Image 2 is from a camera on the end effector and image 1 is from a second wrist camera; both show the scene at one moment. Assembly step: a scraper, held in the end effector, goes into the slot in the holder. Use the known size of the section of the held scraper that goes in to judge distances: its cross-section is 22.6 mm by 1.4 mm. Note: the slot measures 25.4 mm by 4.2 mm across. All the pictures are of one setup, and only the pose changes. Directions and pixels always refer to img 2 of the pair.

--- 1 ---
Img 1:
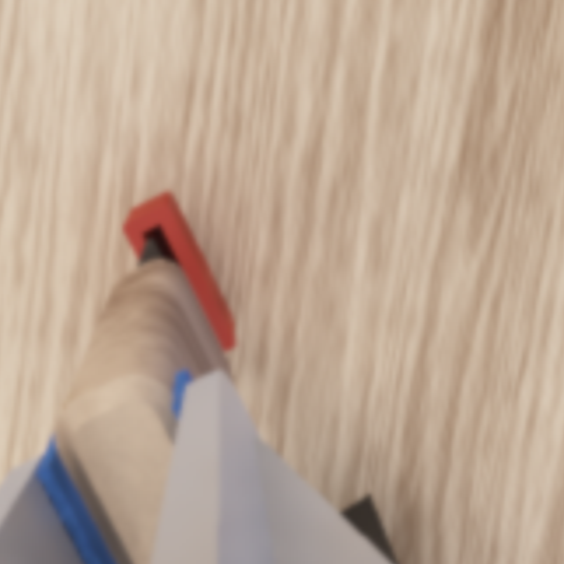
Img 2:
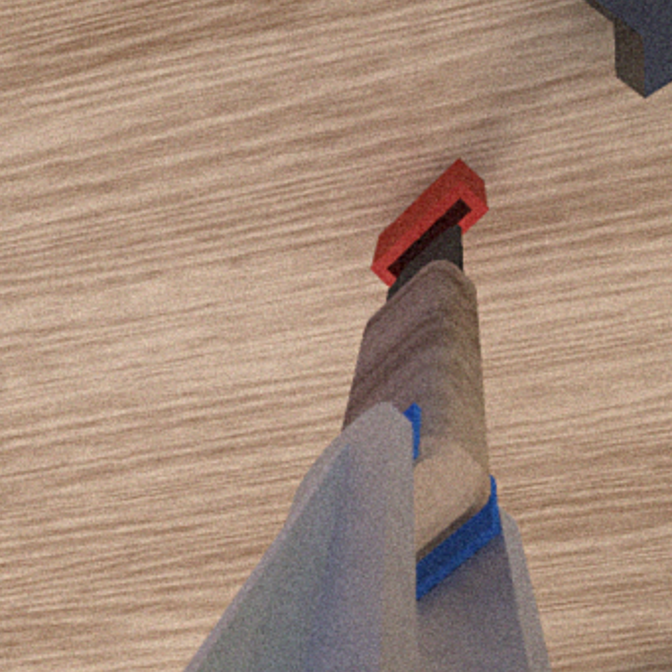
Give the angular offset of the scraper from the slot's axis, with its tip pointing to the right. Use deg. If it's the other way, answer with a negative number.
0.1
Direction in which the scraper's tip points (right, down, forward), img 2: [0.11, -0.31, 0.94]

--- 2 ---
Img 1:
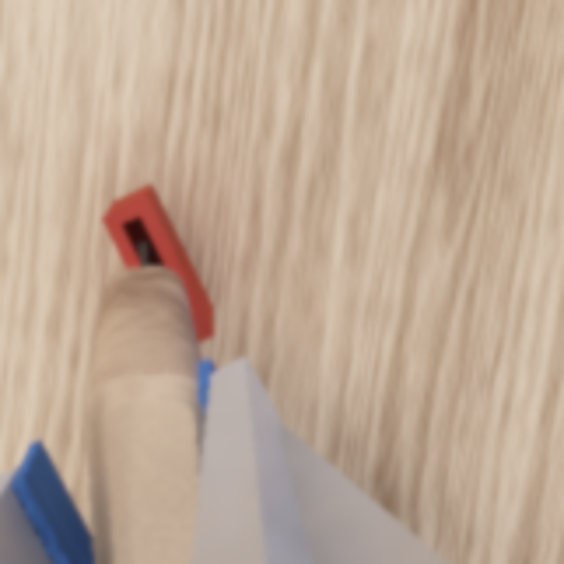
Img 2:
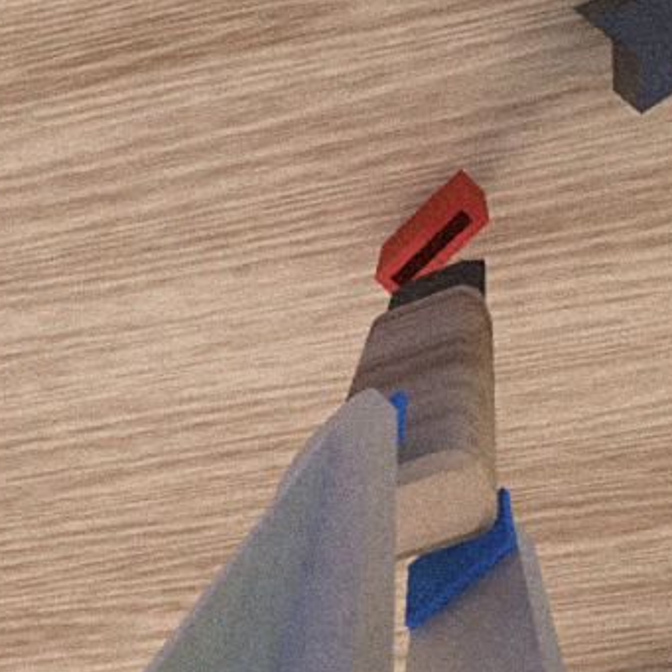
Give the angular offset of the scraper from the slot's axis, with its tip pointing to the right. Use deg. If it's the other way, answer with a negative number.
1.8
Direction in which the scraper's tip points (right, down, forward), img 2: [0.14, -0.27, 0.95]

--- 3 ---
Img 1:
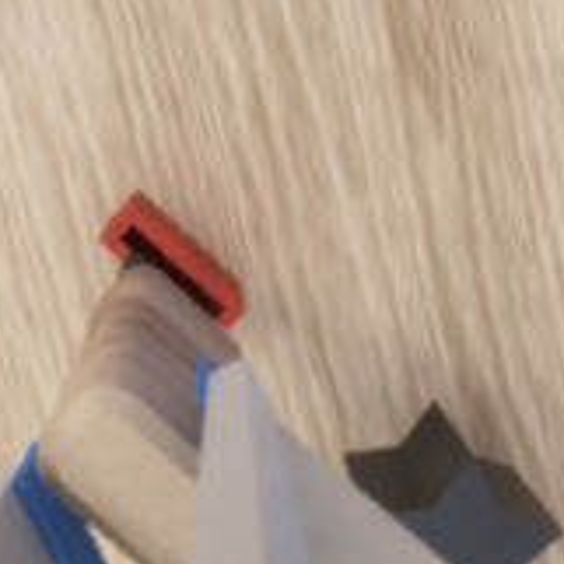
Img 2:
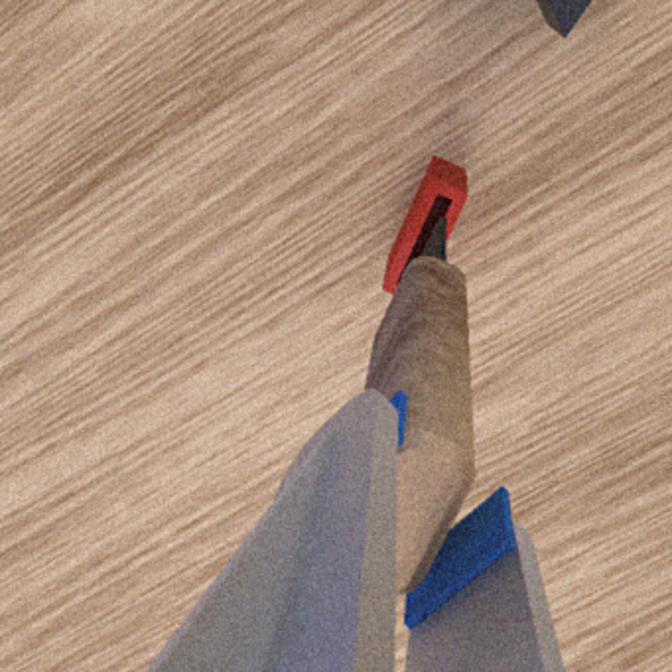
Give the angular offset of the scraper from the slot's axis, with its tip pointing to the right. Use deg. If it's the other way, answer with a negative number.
0.0
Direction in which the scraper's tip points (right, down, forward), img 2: [0.11, -0.31, 0.94]
